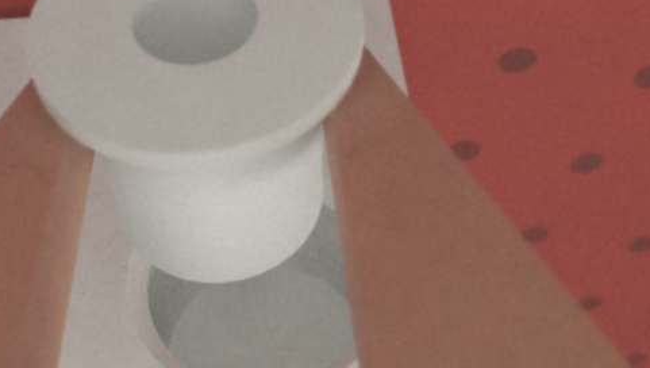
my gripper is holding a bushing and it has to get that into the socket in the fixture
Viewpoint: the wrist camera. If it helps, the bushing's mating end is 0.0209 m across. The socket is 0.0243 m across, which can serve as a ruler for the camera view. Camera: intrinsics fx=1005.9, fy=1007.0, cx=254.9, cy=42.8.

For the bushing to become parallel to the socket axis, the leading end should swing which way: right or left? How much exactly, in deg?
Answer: 0°
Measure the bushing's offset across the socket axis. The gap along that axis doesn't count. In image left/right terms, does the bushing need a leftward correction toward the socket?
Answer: No
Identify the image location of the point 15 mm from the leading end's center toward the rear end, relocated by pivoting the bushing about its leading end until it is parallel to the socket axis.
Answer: (206, 95)
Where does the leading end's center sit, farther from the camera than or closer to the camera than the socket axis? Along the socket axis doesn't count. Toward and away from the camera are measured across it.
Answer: Farther
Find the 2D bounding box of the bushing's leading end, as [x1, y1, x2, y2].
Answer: [118, 111, 322, 282]
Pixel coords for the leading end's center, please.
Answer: (220, 191)
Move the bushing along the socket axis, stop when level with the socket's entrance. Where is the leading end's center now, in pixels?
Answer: (228, 245)
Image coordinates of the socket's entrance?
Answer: (258, 270)
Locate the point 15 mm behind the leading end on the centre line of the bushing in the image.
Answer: (206, 95)
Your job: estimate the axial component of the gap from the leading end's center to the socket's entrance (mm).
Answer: 10.2
